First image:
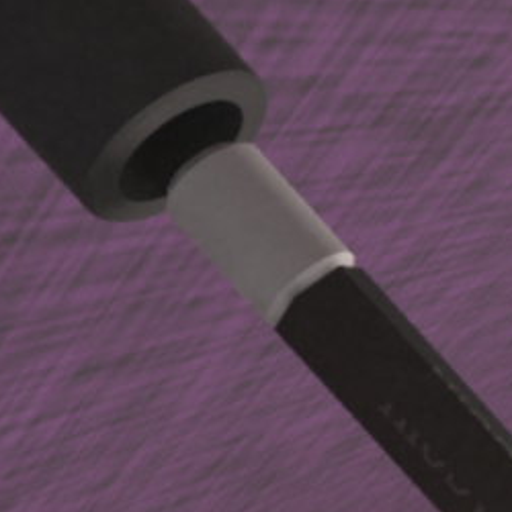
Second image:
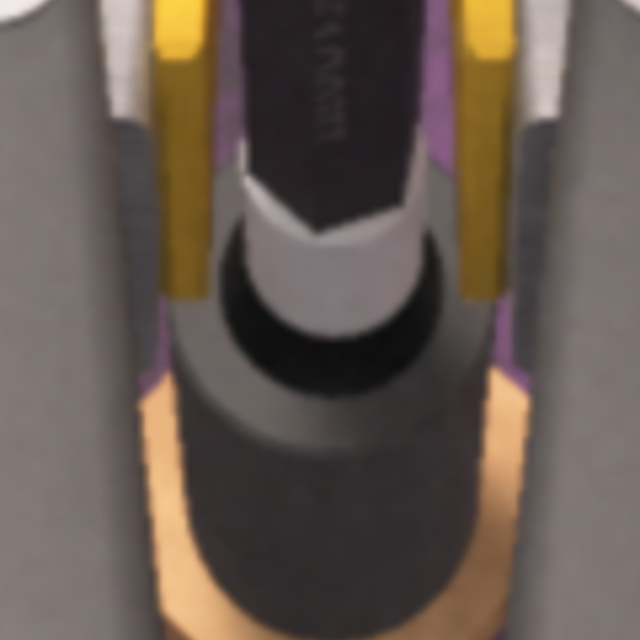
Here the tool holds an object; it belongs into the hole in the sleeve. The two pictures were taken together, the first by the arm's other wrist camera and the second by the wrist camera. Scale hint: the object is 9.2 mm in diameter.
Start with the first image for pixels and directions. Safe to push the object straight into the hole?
Yes. It's lined up and straight, so guide it straight in.
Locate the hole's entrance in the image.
(182,151)
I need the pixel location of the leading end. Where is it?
(204,172)
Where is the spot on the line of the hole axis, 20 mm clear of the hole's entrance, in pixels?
(347,334)
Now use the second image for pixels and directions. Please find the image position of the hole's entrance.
(331,282)
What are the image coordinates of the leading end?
(334,254)
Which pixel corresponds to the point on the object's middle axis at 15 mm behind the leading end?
(334,137)
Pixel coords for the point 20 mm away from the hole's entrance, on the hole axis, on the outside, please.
(331,127)
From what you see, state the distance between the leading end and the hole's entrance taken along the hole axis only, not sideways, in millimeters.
2
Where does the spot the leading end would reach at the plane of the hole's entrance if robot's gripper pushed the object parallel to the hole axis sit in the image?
(334,269)
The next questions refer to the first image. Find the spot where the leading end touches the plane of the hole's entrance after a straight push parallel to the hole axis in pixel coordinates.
(187,153)
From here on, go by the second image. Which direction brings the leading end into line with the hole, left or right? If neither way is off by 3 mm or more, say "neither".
neither
